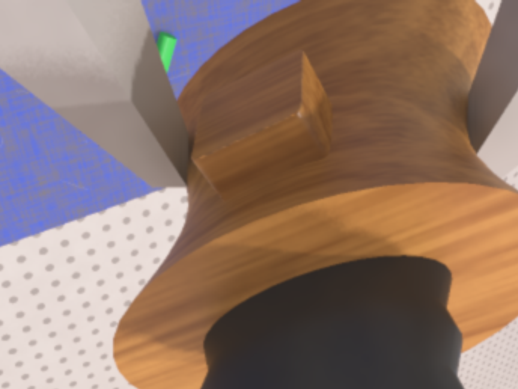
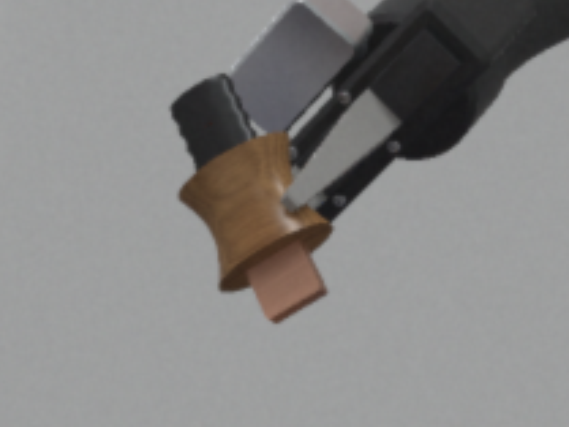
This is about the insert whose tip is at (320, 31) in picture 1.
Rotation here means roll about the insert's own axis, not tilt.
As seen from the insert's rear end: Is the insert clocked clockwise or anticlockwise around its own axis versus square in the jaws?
Anticlockwise
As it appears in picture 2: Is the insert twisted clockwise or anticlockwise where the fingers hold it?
Clockwise
